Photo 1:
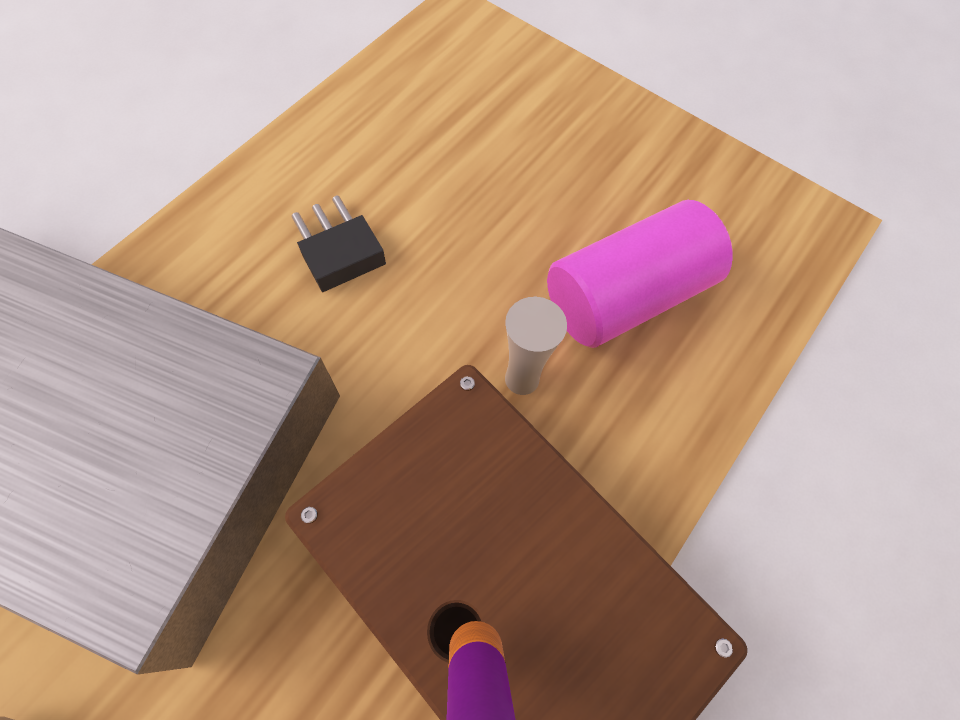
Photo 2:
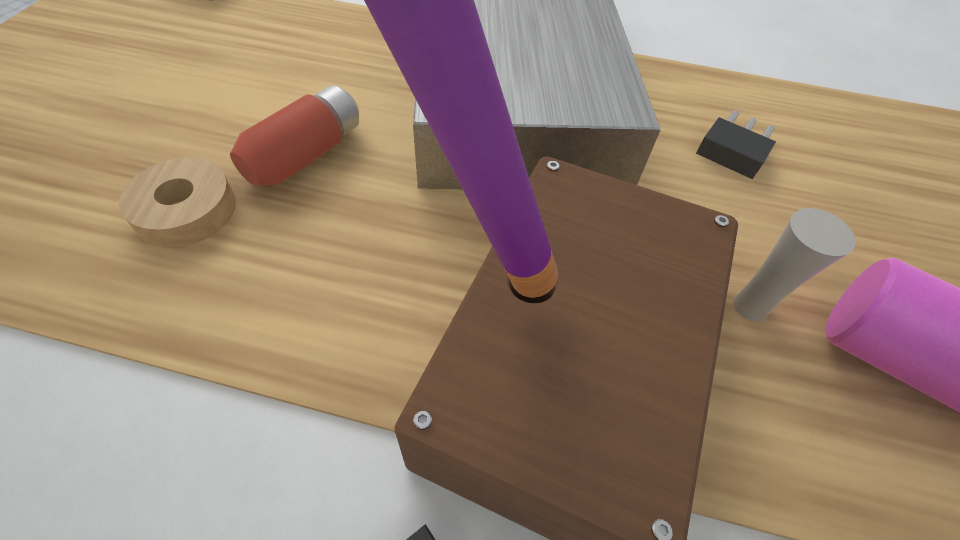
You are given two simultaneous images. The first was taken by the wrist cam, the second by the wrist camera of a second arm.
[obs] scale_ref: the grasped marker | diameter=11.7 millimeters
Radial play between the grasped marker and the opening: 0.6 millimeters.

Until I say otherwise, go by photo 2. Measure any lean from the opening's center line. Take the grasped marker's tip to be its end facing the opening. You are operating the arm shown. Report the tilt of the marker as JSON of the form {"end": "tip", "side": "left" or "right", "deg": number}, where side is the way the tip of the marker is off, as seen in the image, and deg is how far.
{"end": "tip", "side": "right", "deg": 15.6}
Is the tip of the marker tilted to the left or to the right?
The tip is tilted to the right.
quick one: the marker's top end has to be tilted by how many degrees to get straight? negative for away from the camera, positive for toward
-13.1°
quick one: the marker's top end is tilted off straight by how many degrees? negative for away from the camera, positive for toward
+13.1°
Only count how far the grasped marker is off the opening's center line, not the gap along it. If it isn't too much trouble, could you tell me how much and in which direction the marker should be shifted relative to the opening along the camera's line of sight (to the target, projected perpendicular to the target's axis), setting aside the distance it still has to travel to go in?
5.3 mm away from the camera
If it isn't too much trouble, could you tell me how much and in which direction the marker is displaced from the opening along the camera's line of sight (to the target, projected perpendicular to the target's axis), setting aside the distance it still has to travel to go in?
5.3 mm toward the camera
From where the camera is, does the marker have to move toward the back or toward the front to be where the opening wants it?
back
